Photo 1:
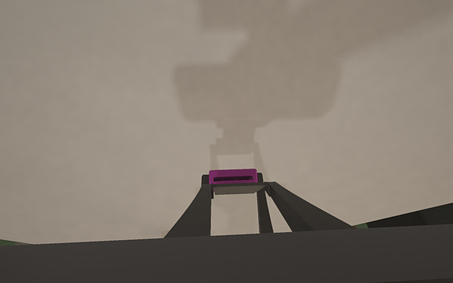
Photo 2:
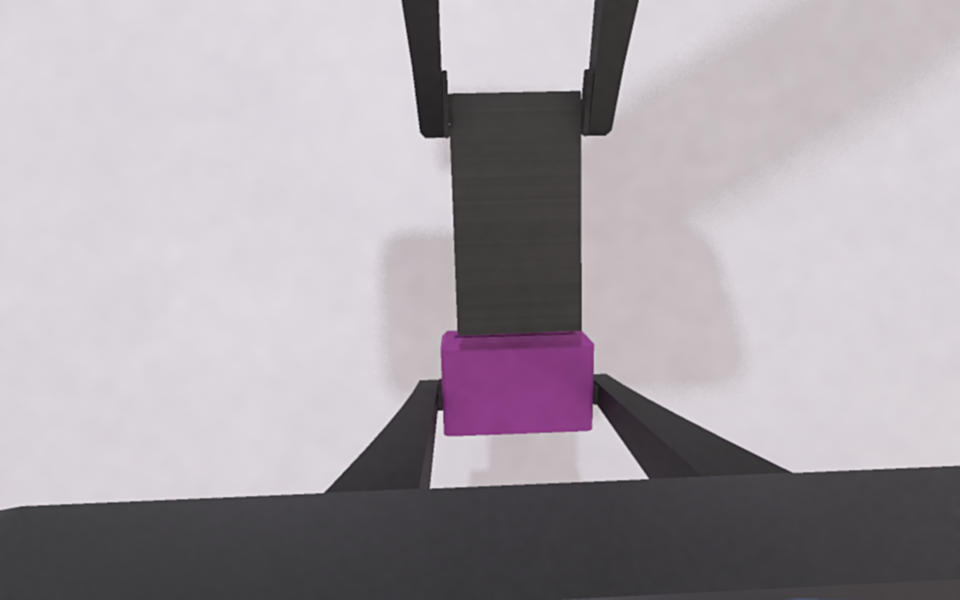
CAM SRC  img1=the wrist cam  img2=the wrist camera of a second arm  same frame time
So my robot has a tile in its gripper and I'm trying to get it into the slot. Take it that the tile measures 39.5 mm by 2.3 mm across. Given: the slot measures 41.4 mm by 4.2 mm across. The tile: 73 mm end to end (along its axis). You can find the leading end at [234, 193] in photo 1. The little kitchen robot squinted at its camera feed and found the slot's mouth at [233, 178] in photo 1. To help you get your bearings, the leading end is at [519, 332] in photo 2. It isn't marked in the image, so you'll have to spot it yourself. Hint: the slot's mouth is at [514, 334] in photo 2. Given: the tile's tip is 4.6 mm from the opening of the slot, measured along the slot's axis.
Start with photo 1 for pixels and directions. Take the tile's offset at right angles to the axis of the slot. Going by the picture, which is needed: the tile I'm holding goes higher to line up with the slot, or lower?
higher

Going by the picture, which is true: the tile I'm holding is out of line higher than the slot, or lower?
lower

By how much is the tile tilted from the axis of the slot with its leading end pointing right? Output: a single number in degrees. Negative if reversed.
1

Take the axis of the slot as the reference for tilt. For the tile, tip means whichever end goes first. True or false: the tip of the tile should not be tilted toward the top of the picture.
False

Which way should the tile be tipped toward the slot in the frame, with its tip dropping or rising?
rising

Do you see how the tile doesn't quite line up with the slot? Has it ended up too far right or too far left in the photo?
It's ended up too far right.

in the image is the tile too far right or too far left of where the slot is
too far right

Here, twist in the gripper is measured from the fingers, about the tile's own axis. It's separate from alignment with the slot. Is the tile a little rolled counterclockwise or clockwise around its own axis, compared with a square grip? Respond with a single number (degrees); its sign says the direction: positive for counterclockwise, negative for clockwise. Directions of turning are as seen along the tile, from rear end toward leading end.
0

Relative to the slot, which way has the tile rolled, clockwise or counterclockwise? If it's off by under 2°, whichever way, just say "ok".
ok
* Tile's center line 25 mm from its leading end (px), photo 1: [235, 190]
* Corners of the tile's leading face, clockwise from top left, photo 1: [214, 192], [253, 191], [253, 193], [214, 195]
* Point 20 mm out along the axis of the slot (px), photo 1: [234, 176]
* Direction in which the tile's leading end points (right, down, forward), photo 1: [-0.03, 0.28, 0.96]
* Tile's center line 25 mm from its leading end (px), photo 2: [517, 253]
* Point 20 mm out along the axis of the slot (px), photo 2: [513, 277]
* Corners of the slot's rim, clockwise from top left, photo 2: [454, 334], [572, 331], [574, 334], [454, 337]
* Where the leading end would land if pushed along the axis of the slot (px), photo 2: [519, 346]
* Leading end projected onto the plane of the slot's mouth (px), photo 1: [234, 193]

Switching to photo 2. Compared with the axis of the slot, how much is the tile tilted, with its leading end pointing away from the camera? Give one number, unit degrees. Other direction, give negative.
-3

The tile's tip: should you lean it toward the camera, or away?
away
